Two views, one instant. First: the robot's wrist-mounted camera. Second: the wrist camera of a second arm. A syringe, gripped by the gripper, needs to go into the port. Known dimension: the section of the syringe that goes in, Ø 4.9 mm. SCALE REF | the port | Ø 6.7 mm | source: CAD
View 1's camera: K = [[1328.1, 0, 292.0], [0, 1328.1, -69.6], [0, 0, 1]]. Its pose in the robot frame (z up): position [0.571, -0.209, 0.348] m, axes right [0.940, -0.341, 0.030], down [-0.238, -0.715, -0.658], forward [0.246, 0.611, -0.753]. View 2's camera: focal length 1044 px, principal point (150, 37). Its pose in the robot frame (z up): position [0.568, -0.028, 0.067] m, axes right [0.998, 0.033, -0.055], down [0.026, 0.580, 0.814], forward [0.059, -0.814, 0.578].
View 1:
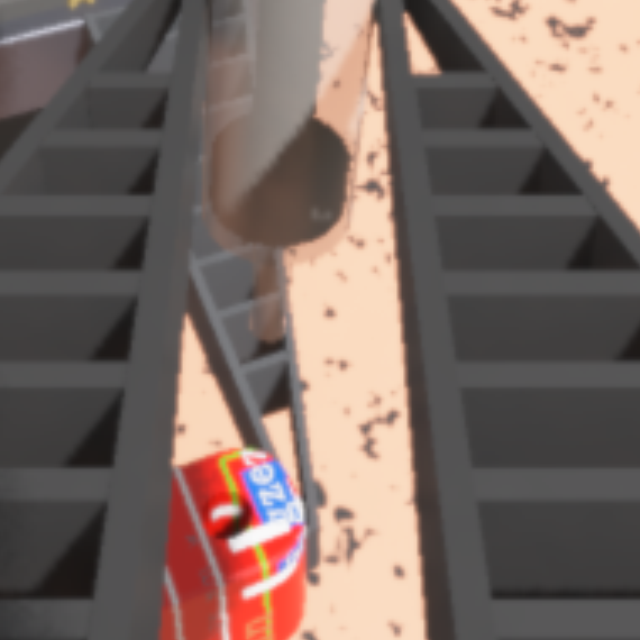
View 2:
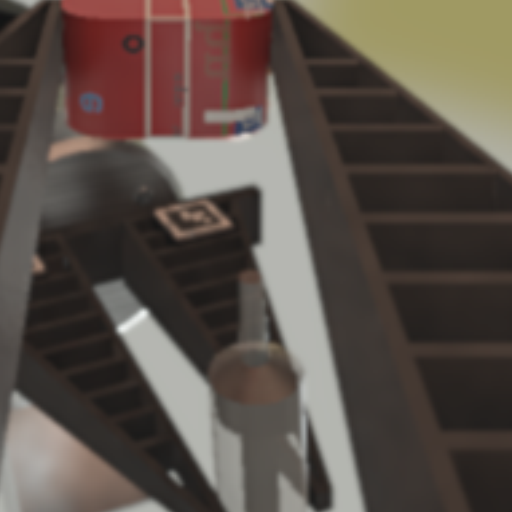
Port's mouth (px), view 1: (227, 515)
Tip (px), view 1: (268, 328)
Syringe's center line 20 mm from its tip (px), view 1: (277, 205)
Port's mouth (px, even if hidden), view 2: (207, 115)
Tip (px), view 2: (251, 277)
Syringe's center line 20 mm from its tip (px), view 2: (255, 374)
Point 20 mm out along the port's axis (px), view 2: (205, 224)
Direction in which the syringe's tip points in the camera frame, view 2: [-0.08, -0.93, -0.36]
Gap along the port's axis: 28.3 mm
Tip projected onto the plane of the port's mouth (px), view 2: (257, 122)
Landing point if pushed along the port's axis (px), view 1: (274, 474)

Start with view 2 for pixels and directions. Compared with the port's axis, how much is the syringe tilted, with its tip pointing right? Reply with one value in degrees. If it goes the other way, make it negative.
-4

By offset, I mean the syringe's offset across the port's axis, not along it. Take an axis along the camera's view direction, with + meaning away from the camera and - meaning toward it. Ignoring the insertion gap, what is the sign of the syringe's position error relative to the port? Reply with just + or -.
-

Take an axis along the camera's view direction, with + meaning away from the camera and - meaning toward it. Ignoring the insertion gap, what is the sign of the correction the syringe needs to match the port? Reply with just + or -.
+

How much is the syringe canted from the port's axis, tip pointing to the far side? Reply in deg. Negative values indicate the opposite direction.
-2

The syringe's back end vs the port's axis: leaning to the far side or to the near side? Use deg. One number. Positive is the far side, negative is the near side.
+2

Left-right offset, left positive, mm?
-7.9 mm
